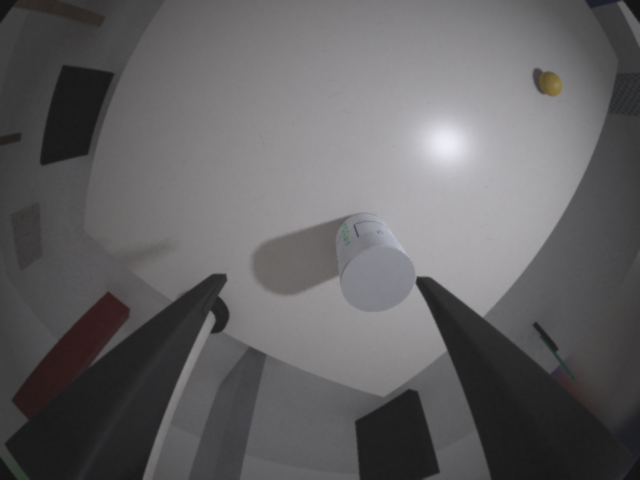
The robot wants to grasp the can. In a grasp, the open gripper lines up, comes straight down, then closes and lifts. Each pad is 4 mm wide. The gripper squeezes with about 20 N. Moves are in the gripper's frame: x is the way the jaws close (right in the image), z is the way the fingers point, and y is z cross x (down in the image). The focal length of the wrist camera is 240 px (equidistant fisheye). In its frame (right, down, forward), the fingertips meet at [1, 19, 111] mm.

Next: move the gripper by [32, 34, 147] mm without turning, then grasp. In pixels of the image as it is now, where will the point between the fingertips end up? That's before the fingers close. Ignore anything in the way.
[351, 233]

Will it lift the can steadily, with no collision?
No.

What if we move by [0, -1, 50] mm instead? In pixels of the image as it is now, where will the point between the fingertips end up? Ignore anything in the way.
[322, 238]

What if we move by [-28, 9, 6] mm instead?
[267, 287]

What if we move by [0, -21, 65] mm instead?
[322, 202]

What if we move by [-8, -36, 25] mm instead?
[306, 191]
